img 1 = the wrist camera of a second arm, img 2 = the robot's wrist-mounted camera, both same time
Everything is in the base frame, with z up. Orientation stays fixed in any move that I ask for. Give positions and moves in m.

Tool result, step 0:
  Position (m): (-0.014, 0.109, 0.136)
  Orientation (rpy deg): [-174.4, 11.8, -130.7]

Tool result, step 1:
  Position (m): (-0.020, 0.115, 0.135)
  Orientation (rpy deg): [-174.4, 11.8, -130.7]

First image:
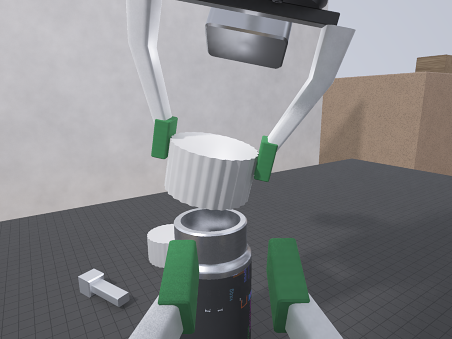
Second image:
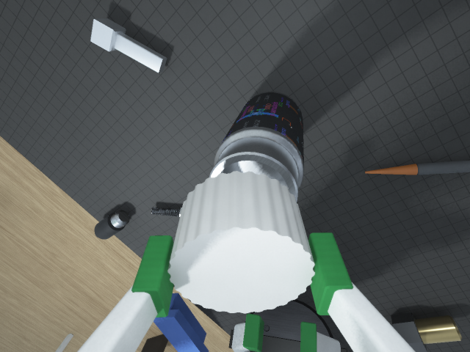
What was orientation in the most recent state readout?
[-174.4, 11.8, -130.7]
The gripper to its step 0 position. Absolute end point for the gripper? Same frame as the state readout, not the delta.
(-0.014, 0.109, 0.136)
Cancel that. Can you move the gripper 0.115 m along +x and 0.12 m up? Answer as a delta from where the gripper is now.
(0.115, 0.000, 0.120)
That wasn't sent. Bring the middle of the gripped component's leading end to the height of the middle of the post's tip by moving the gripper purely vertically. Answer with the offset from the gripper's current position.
(0.000, 0.000, -0.019)
